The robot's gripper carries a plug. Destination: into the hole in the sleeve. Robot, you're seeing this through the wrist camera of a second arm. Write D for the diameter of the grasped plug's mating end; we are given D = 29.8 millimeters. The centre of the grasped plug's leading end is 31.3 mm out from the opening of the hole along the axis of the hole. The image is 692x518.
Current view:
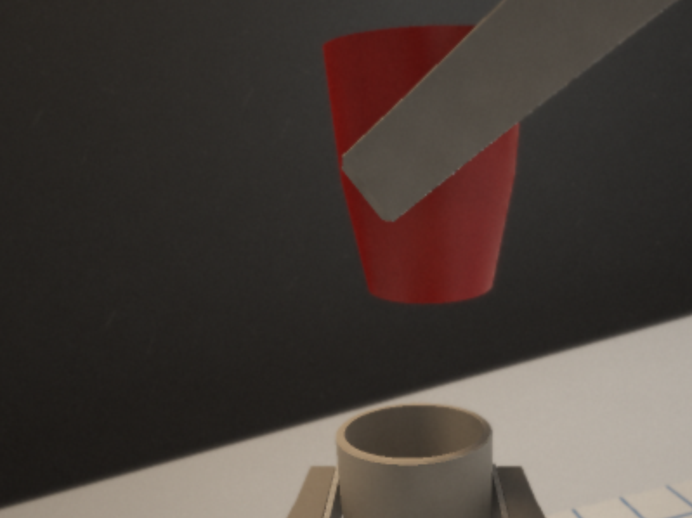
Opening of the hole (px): [413, 428]
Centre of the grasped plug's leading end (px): [430, 284]
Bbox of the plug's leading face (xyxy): [368, 269, 491, 303]
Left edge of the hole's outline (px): [344, 430]
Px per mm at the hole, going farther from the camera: 1.7
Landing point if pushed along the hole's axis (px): [434, 436]
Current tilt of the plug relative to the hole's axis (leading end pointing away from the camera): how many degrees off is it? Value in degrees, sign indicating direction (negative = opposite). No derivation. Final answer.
9
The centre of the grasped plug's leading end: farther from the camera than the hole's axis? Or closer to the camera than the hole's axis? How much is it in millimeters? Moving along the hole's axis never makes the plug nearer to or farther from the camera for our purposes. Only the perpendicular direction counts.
Closer, 5.1 mm
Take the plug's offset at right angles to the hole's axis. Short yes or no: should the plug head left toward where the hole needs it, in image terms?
Yes
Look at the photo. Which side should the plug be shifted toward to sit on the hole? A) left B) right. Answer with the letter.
A
